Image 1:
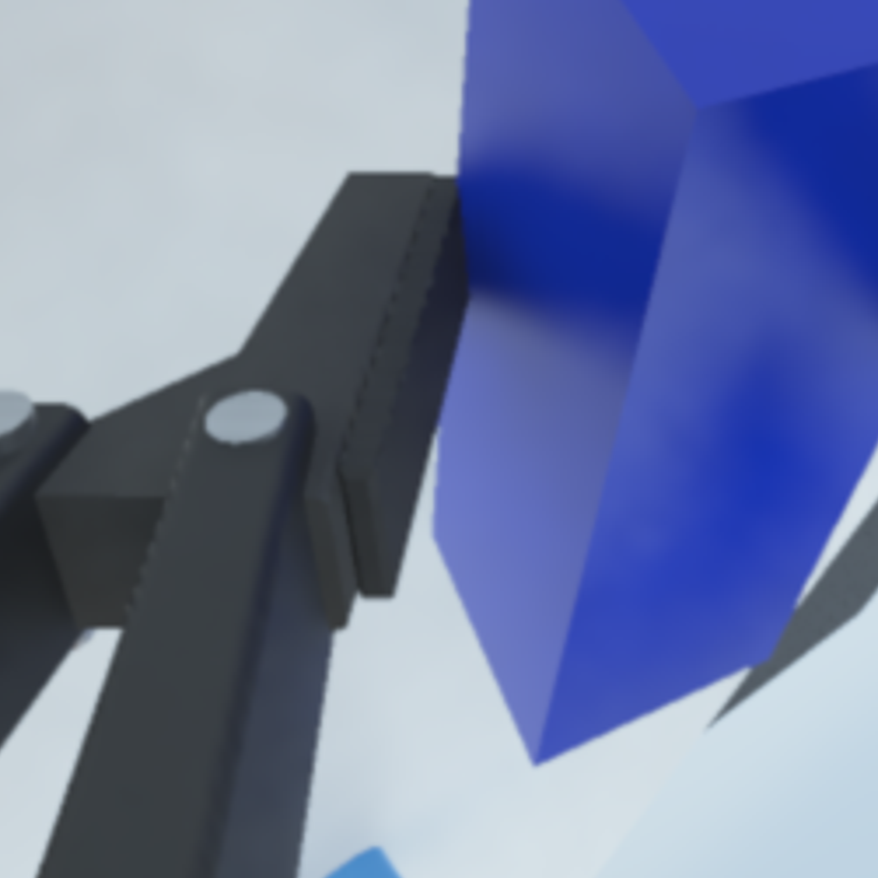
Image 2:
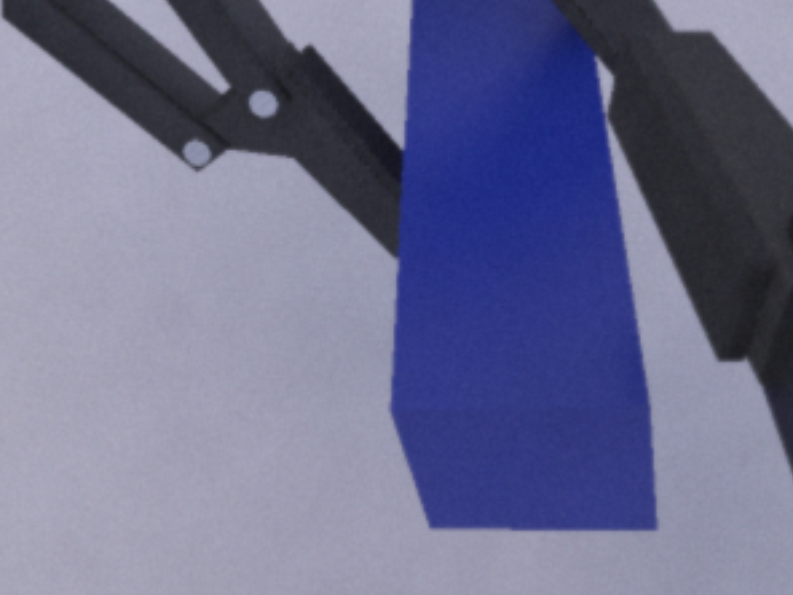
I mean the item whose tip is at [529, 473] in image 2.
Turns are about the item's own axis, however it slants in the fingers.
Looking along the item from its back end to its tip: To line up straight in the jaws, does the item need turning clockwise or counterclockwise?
clockwise
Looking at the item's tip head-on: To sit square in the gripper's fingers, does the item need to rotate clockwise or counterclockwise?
counterclockwise
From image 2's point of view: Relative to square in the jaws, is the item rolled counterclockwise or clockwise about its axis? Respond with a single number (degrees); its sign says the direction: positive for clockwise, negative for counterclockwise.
29
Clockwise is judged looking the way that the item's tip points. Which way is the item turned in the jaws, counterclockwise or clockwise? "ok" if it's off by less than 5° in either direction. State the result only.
counterclockwise
